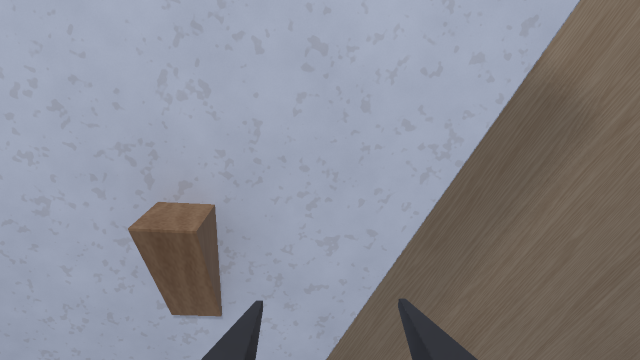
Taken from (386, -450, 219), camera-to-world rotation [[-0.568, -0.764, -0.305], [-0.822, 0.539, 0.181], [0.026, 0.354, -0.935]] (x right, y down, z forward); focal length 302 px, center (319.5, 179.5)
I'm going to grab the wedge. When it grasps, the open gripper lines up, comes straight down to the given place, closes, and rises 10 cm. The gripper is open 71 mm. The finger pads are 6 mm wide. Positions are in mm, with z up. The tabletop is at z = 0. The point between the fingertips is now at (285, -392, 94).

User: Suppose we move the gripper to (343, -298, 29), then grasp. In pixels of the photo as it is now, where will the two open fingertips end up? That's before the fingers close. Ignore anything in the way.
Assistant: (123, 246) and (222, 245)

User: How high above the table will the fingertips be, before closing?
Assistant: 29 mm

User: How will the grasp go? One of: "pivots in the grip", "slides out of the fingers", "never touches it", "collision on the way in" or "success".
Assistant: success

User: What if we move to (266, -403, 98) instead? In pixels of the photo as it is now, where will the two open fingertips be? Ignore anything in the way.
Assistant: (302, 322) and (437, 320)

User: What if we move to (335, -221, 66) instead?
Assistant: (18, 344) and (128, 342)

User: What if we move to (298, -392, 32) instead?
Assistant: (264, 226) and (365, 226)

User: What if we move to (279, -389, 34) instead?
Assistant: (278, 248) and (376, 247)

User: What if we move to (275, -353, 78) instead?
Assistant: (227, 324) and (344, 322)

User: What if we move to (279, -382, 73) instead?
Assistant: (262, 292) and (379, 291)

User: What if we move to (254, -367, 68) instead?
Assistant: (269, 322) and (378, 320)

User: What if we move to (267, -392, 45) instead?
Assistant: (290, 267) and (391, 266)
